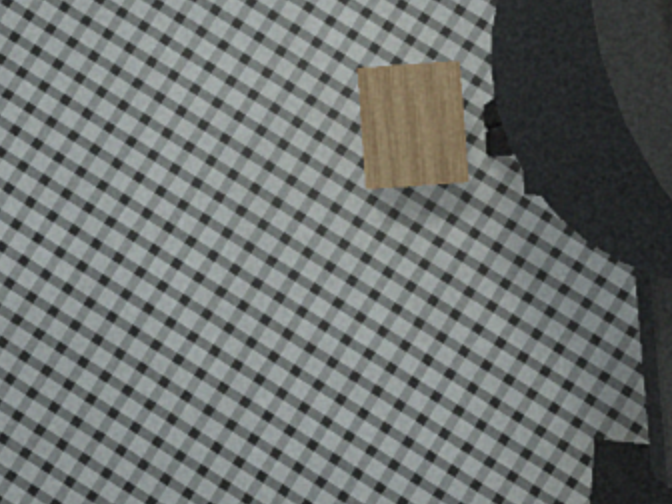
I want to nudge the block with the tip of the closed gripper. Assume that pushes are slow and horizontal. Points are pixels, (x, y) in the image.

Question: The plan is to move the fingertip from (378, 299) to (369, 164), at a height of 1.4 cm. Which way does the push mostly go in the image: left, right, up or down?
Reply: up

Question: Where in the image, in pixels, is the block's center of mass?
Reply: (407, 131)

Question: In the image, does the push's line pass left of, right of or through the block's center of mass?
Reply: Left of it

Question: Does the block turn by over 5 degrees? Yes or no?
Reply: Yes
